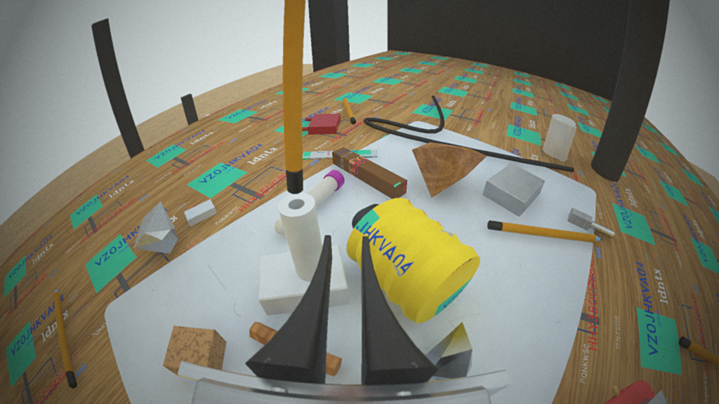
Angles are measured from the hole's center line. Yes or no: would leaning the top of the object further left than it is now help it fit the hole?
yes

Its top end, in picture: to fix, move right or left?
left

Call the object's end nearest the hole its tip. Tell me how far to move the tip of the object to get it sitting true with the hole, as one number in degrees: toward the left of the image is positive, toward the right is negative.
-7°

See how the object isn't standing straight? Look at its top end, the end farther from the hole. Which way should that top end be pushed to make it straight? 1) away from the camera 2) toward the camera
2

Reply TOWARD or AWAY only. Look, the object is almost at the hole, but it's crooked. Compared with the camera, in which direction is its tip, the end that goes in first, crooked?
TOWARD

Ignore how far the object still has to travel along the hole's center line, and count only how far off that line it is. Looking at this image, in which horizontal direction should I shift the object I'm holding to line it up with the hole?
To the left.

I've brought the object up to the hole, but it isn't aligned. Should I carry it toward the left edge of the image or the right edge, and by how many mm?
The left edge, 0.7 mm

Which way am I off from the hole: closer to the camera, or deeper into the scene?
Closer to the camera.

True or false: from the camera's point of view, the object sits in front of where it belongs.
True

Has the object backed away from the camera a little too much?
No
